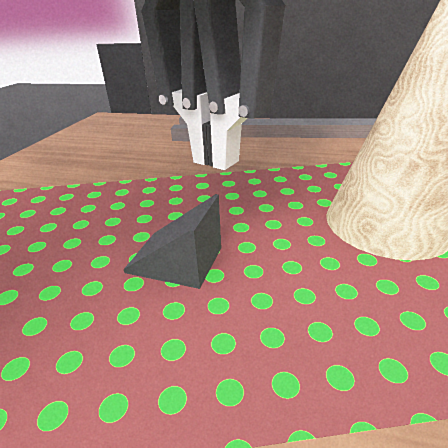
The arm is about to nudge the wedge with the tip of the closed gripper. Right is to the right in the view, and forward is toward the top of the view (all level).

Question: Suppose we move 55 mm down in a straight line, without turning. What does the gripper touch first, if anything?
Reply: The wedge
